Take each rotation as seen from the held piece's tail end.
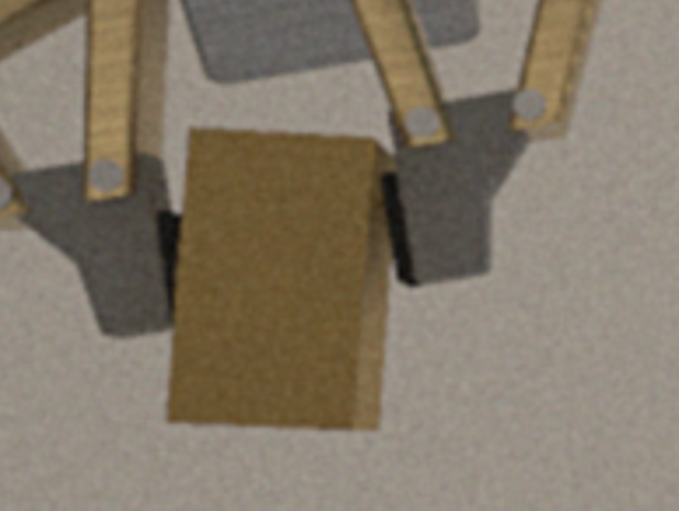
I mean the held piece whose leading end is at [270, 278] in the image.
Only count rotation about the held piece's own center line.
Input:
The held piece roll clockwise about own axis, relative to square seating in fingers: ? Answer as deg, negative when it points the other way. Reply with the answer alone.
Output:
-13

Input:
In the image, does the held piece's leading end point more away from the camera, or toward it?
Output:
toward
